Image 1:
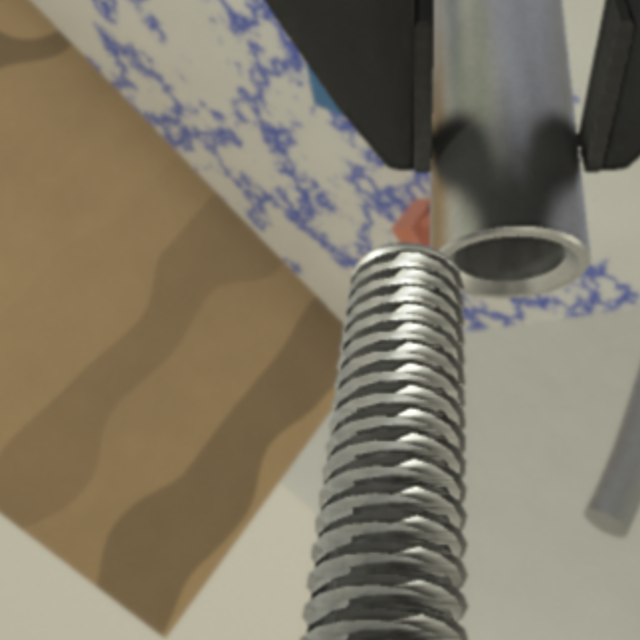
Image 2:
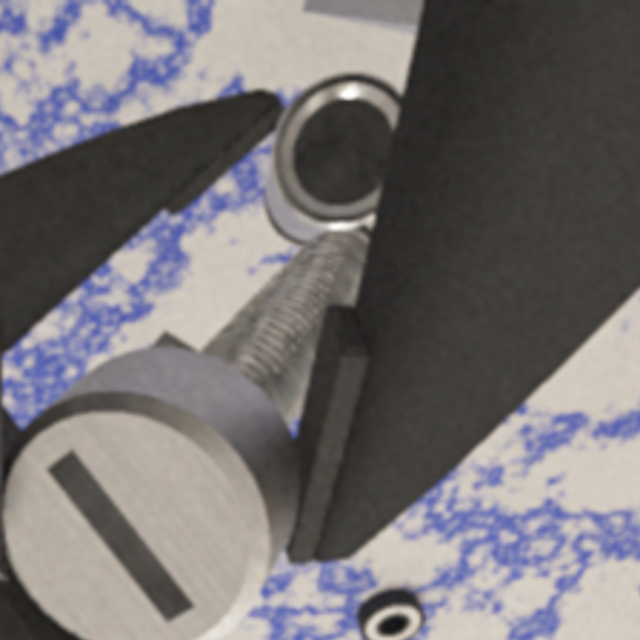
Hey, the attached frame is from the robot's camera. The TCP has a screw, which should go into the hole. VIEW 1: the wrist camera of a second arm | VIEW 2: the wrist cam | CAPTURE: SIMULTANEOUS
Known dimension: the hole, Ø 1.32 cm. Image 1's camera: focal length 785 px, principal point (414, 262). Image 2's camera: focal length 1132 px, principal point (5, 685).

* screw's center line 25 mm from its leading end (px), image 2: (293, 329)
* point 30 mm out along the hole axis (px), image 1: (526, 536)
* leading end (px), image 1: (406, 281)
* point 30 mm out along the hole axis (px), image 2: (366, 119)

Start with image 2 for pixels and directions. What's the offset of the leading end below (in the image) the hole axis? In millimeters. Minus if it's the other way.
+15

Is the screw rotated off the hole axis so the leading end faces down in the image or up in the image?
up

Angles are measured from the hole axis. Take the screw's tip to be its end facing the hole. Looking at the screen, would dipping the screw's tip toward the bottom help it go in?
Yes
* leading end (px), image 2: (339, 273)

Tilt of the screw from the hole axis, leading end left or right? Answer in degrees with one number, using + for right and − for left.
+14

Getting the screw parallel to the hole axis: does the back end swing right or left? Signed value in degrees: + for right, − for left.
+14
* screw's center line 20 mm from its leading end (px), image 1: (396, 447)
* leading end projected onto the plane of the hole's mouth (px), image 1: (407, 230)
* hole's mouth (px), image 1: (510, 268)
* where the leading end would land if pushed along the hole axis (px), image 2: (336, 274)
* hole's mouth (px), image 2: (344, 151)

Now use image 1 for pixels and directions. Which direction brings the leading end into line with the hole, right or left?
right

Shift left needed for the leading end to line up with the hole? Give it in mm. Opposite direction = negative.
-11
